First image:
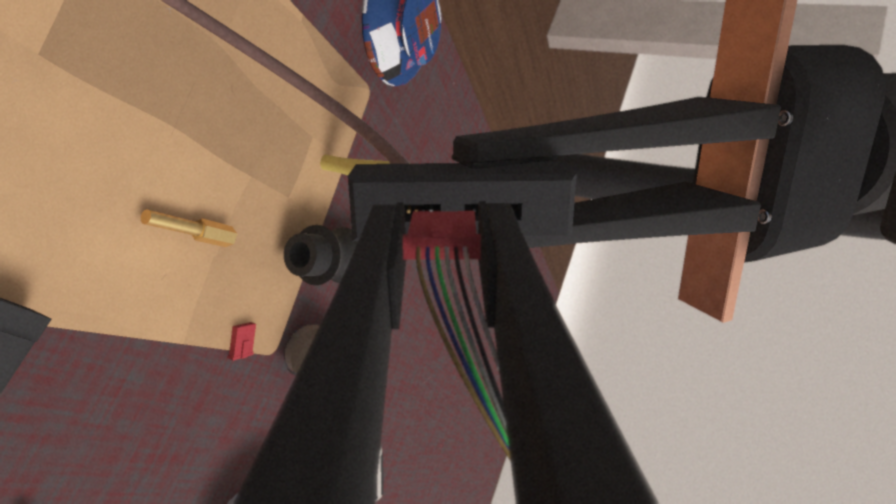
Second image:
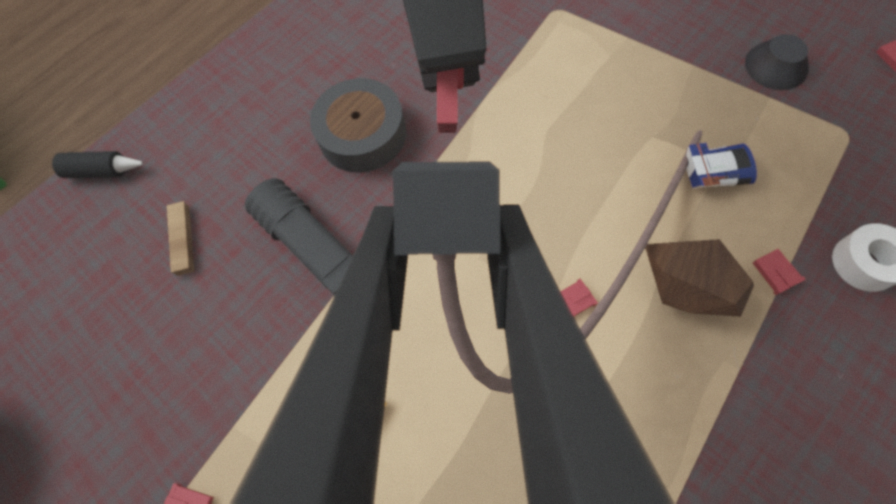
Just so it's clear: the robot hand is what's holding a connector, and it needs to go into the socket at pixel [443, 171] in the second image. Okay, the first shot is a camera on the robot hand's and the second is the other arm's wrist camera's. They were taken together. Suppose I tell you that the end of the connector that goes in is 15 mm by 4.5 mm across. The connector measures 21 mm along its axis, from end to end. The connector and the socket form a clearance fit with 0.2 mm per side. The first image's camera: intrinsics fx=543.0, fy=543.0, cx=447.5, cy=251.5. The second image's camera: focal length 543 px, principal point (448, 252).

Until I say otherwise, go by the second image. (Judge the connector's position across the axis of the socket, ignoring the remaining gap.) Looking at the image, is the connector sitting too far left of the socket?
No
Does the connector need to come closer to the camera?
No.
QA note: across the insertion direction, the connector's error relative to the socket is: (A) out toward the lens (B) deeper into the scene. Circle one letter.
A
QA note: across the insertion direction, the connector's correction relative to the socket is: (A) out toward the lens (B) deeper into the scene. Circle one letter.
B
